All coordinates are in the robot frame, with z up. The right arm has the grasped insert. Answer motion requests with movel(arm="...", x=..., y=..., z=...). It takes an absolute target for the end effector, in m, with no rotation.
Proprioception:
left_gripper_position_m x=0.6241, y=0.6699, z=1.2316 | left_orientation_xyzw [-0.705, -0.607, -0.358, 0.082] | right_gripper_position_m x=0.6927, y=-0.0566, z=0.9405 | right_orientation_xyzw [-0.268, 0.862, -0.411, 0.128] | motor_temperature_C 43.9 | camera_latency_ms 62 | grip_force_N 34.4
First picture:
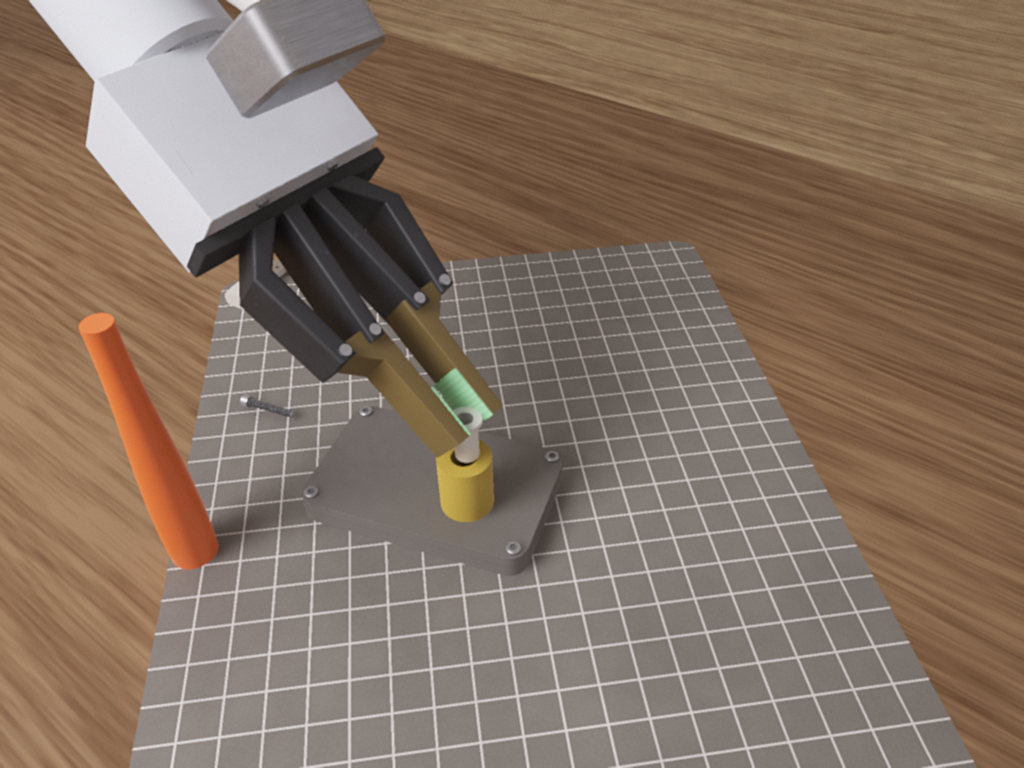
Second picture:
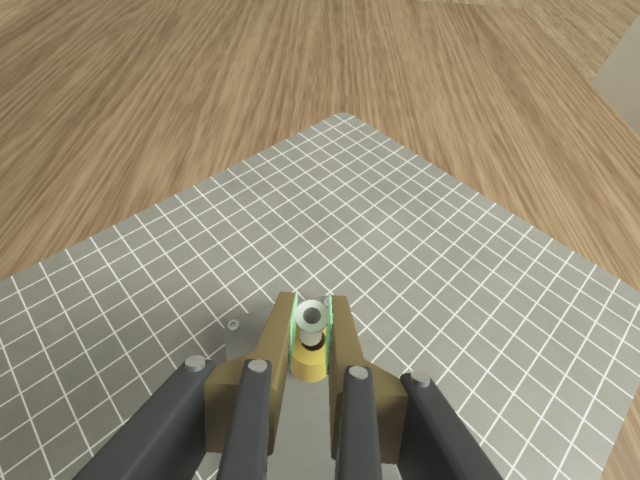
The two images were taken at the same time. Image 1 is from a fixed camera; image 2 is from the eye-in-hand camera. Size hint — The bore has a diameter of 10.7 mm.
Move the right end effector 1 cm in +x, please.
movel(arm="right", x=0.7027, y=-0.0566, z=0.9405)
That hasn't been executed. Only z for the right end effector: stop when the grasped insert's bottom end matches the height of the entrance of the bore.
movel(arm="right", x=0.6927, y=-0.0566, z=0.9389)
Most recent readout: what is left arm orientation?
[-0.705, -0.607, -0.358, 0.082]
